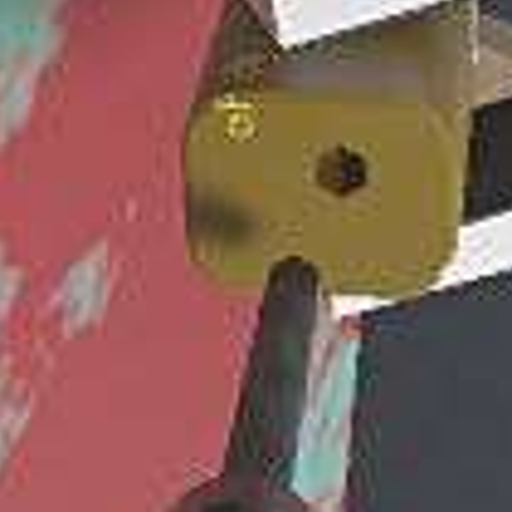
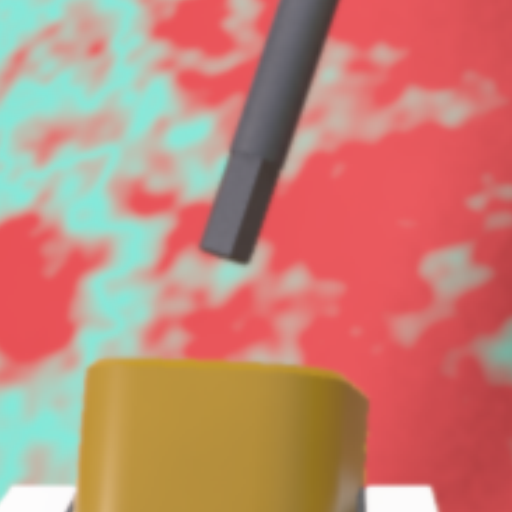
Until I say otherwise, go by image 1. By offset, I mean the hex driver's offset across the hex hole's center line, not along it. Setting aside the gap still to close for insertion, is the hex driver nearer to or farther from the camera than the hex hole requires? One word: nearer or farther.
farther

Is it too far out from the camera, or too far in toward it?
Too far out from the camera, 6.2 mm.

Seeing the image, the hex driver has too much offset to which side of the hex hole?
The left

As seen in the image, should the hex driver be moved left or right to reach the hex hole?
Right

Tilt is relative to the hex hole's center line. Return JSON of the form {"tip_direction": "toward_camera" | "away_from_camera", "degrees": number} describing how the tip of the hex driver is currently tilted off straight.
{"tip_direction": "away_from_camera", "degrees": 16}

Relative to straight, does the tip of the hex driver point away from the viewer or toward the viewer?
away

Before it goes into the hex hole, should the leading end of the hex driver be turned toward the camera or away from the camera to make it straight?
toward
